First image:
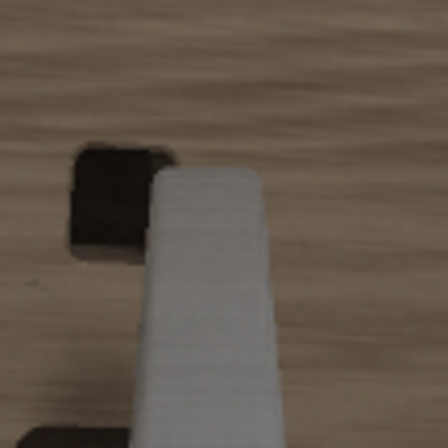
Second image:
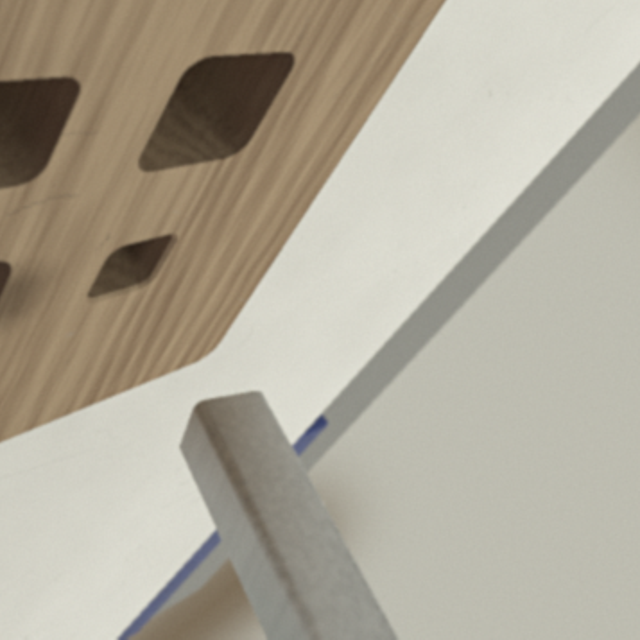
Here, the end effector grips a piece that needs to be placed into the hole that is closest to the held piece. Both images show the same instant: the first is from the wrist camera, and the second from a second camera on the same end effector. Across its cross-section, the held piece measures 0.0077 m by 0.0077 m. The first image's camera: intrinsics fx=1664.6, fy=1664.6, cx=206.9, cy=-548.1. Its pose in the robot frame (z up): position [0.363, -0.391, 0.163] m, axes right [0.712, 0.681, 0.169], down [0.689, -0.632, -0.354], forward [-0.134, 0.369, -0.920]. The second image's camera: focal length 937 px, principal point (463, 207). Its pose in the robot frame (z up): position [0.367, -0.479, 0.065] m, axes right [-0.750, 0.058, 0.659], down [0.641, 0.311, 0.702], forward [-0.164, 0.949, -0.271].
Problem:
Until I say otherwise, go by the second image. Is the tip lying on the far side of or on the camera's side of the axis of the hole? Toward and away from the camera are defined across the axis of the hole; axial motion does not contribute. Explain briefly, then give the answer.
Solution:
Tip at (220, 419), hole at (132, 268)
Gap along the axis ≈ 18.2 mm
Pushed straight in, it lands at (121, 290)
Its miss has a component of 11.3 px away from the camera
Scale that way ≈ 4.04 px/mm
Offset = 11.3 / 4.04 = 2.8 mm
So: Far side
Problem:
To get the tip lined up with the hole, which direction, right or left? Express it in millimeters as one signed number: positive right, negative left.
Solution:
2.3
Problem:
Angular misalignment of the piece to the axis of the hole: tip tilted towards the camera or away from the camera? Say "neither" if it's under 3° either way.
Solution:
Away
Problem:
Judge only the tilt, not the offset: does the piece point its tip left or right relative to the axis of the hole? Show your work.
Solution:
Tip at (220, 419)
20 mm back along its center line: (304, 585)
If it were straight, that would be at (342, 577)
The difference has a component of 33.2 px left
At about 11.44 px/mm, that's 33.2 / 11.44 = 2.9 mm
Its back end leans asin(2.9 / 20) = 8° that way, so its tip points right
So: Right
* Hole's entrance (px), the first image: (123, 206)
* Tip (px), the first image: (207, 223)
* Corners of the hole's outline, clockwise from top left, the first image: (75, 145), (179, 152), (172, 267), (66, 261)
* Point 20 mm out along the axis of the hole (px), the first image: (159, 224)
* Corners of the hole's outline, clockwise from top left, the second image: (113, 250), (178, 233), (149, 284), (85, 303)
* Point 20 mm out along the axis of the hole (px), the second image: (245, 412)
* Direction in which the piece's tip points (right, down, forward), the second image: [-0.53, -0.62, 0.58]
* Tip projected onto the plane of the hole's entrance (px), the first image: (168, 207)
